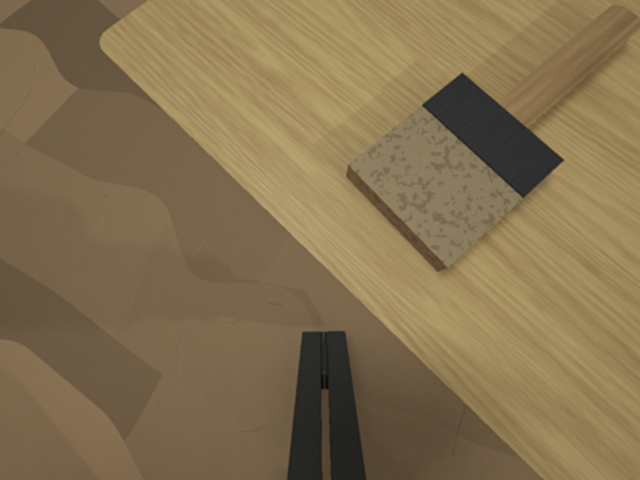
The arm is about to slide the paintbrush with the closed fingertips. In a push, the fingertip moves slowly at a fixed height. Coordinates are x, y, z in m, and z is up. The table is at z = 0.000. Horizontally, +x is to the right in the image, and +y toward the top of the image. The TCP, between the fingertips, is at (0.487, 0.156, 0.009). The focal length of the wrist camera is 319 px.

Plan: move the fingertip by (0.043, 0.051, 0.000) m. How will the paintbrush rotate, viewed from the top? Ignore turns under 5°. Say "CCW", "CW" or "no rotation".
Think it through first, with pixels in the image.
The push goes from (323, 339) to (424, 214).
In the image, it goes mostly up.
The center of mass is at (490, 134).
The push's line passes through the center of mass.
Pushing up, through the center of mass, slides it with almost no turn.
Answer: no rotation
